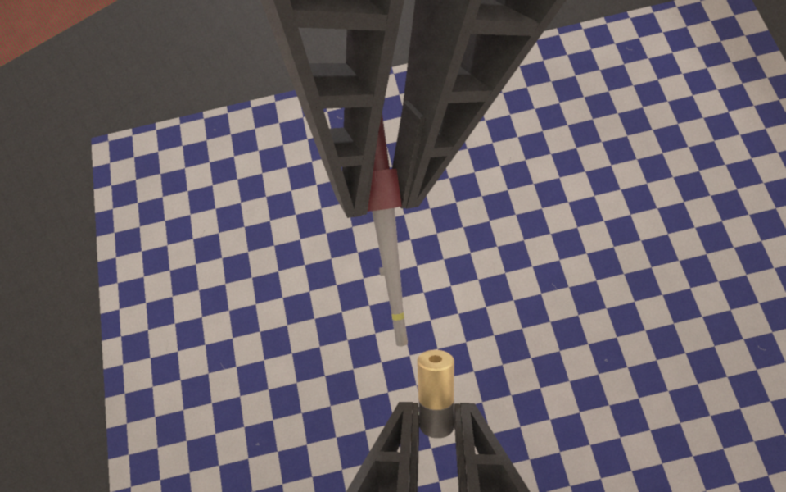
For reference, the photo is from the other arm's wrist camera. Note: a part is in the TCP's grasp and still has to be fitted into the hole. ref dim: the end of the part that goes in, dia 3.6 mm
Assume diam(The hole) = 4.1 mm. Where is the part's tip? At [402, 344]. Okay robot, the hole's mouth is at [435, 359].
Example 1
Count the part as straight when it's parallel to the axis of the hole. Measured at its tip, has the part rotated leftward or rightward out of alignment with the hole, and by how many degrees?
Rightward, 5°
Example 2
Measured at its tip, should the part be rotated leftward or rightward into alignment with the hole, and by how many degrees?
Leftward, 5°
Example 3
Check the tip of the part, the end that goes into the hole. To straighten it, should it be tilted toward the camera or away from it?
Away from it
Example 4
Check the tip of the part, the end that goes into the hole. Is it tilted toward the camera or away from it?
Toward the camera
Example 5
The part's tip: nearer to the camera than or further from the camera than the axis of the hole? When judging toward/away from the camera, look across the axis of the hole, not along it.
Further
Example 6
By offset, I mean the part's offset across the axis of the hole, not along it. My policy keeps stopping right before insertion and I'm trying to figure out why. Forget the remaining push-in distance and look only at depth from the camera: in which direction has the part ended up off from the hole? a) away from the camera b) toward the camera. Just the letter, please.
a
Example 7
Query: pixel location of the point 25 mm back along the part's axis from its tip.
[390, 263]
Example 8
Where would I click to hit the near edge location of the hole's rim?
[435, 362]
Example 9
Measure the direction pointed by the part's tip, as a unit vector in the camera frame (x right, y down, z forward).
[0.14, 0.98, 0.13]
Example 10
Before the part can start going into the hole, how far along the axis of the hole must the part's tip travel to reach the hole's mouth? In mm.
3.3 mm
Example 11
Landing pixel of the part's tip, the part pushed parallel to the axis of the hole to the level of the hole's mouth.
[402, 353]
